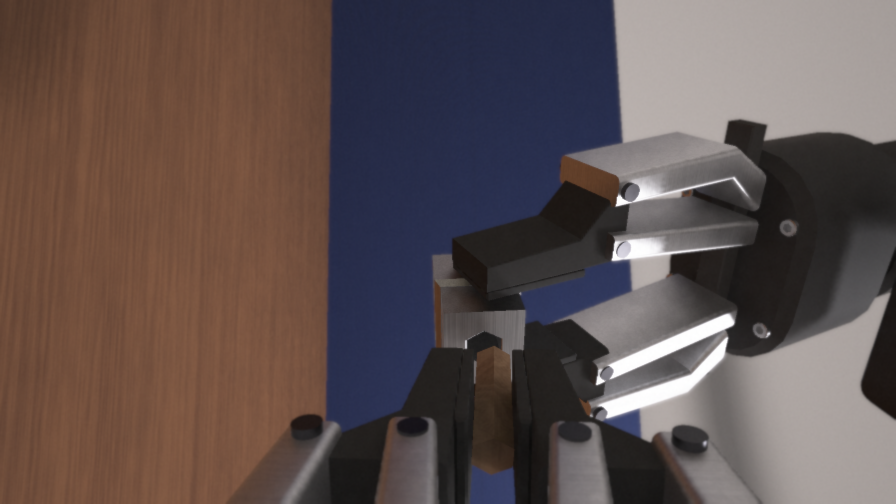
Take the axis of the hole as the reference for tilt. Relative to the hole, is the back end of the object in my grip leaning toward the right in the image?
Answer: No

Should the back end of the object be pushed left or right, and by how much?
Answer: Right, 8°

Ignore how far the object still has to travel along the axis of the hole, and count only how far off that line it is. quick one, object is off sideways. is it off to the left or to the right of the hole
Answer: to the right

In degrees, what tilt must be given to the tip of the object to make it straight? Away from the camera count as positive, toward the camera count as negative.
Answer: -3°

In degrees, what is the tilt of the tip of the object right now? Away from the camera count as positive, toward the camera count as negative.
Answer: +3°
